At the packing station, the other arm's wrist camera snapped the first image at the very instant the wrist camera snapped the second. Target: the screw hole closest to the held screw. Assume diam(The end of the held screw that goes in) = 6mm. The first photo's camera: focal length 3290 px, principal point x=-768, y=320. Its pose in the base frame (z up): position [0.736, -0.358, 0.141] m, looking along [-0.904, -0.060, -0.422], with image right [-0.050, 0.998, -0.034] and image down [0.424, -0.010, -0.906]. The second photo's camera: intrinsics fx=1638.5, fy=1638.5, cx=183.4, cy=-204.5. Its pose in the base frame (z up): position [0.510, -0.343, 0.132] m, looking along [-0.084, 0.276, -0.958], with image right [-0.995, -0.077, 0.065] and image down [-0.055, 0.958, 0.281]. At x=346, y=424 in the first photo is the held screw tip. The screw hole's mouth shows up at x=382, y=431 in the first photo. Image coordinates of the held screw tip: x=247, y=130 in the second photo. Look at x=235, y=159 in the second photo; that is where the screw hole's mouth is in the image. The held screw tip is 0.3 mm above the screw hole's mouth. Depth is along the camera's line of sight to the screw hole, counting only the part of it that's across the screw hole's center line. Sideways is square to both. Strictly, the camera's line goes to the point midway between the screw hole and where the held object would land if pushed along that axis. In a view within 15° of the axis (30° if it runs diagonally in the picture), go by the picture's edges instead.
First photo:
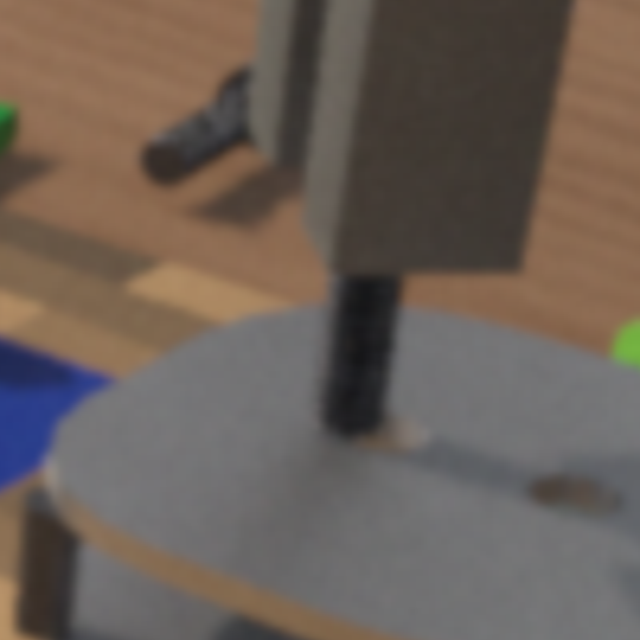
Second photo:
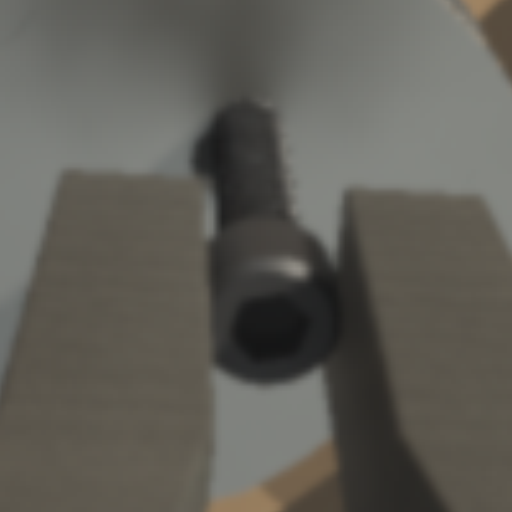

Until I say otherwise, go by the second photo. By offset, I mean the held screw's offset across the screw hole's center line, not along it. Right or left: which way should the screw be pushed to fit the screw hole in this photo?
It should be pushed to the left.

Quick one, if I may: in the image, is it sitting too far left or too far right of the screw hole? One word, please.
right

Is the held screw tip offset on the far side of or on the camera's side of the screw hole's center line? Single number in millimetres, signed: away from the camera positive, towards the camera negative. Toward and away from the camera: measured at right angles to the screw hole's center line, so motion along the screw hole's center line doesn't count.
-2.4

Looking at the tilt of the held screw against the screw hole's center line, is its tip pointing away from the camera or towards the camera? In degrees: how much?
away, 1 degree

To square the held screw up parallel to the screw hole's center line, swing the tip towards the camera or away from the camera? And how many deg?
towards, 1 degree

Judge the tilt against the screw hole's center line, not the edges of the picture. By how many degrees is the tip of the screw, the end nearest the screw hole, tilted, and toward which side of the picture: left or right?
3° to the right

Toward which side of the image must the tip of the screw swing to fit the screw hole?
Left
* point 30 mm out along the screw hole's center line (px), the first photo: x=426, y=85
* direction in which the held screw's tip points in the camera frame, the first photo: [0.04, 0.88, 0.47]
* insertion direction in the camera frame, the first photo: [0.03, 0.91, 0.42]
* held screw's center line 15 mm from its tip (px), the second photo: x=258, y=232
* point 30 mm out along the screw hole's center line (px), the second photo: x=282, y=401
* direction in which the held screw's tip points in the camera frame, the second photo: [-0.02, -0.28, 0.96]
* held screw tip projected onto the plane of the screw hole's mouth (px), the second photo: x=247, y=128
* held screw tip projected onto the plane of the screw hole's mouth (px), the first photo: x=345, y=427

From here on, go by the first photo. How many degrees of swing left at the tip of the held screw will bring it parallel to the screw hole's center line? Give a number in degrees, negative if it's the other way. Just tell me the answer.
-1
